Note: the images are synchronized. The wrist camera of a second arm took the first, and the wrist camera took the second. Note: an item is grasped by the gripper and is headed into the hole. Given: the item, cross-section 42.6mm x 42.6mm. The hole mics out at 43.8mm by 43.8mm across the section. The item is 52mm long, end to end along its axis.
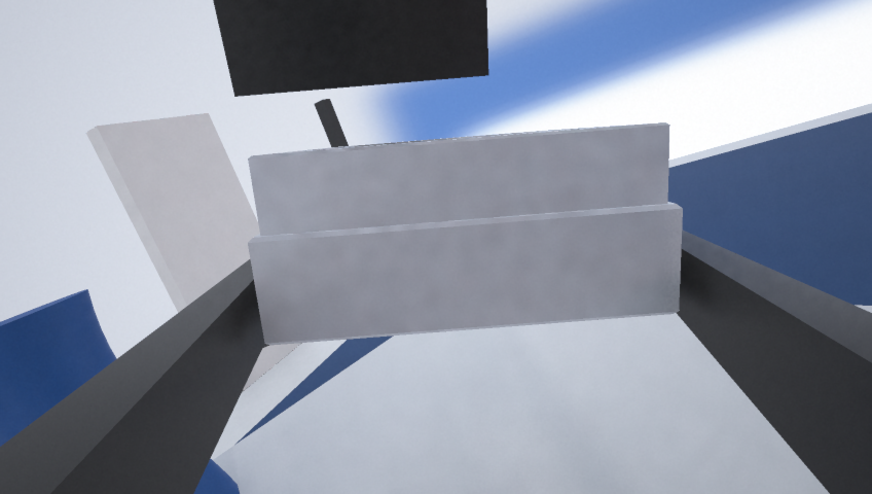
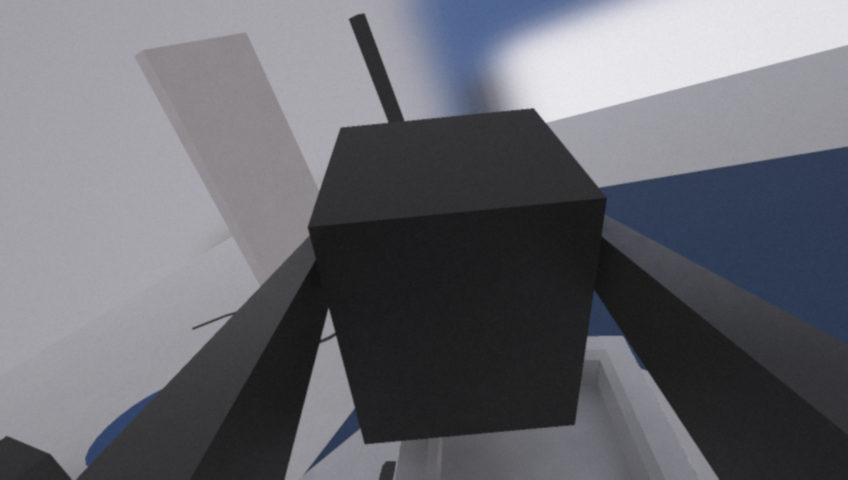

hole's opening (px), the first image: (449, 138)
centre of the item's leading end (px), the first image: (365, 79)
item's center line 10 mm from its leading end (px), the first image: (359, 26)
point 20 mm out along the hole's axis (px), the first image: (442, 34)
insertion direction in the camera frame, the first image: [0.08, 0.97, 0.22]
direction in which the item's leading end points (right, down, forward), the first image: [0.07, 0.92, 0.39]
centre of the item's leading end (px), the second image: (458, 355)
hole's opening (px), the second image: (530, 411)
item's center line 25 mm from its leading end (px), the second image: (452, 272)
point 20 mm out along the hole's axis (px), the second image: (531, 342)
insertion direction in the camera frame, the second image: [0.08, 0.92, 0.39]
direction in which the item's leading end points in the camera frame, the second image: [0.09, 0.84, 0.54]
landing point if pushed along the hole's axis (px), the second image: (461, 399)
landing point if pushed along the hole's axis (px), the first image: (372, 144)

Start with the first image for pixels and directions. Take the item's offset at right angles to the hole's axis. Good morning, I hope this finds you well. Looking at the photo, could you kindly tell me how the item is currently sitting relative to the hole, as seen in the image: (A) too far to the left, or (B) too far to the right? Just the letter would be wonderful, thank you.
A

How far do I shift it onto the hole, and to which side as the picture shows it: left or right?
16 mm to the right

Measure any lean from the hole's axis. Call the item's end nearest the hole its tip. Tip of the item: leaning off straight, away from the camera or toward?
Away

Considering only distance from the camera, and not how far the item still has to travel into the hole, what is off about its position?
It is too far from the camera

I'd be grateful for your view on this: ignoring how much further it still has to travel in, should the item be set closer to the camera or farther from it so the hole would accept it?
closer

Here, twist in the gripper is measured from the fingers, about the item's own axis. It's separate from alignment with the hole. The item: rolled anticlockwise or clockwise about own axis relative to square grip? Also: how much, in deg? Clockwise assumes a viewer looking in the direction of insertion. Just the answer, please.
0°

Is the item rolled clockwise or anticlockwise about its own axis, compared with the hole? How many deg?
6° anticlockwise

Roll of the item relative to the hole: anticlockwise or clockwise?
anticlockwise

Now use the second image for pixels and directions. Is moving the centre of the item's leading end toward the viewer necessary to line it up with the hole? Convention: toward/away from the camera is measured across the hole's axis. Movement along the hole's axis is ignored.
yes

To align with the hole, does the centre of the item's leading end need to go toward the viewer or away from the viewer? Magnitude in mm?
4 mm toward

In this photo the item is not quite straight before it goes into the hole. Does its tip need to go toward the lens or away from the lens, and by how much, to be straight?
Toward the lens, 10°

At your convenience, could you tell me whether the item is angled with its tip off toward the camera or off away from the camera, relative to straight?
Away
